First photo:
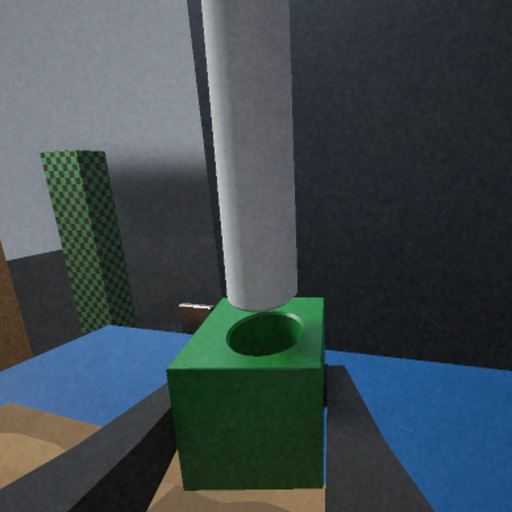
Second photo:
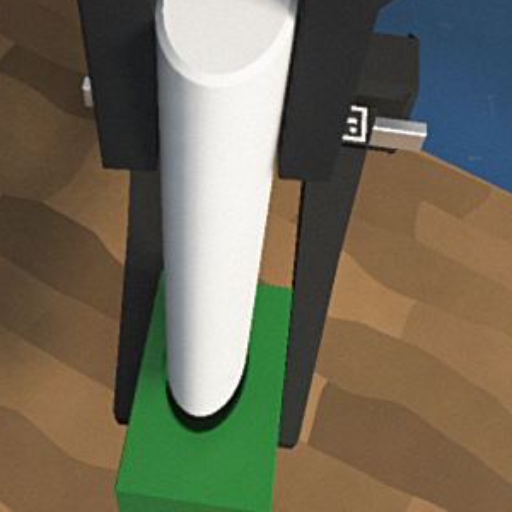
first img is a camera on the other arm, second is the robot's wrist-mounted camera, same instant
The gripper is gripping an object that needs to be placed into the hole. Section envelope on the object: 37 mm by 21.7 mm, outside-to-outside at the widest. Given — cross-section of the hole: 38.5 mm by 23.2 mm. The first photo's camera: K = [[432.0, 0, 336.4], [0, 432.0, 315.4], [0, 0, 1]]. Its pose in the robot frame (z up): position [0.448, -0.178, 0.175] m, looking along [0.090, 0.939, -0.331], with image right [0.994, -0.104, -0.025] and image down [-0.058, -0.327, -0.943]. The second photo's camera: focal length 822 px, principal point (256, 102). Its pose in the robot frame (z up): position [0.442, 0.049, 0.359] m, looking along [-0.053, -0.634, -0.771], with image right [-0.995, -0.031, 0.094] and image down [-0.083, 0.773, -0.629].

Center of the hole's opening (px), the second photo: (205, 362)

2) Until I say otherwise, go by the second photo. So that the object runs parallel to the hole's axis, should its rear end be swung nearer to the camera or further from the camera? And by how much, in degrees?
Nearer, 1°
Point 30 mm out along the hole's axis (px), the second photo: (208, 318)
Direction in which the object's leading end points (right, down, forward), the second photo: [-0.07, 0.64, 0.76]
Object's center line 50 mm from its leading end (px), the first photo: (254, 126)
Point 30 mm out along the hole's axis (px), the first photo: (261, 239)

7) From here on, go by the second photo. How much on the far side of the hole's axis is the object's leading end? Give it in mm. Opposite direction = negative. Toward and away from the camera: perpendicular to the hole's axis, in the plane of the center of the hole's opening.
-1
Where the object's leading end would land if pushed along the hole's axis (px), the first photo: (266, 329)
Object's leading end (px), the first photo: (263, 294)
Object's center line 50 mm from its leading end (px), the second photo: (212, 263)
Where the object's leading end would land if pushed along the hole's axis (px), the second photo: (206, 367)
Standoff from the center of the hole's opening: 12 mm
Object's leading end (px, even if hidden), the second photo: (207, 351)
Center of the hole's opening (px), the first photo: (266, 330)

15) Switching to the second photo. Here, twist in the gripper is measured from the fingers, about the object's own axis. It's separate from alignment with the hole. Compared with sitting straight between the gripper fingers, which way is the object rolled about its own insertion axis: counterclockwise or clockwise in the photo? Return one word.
clockwise

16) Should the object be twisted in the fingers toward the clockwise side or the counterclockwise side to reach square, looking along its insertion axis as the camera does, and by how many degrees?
the counterclockwise side, 5 degrees
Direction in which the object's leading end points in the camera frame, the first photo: [0.00, 0.94, 0.34]
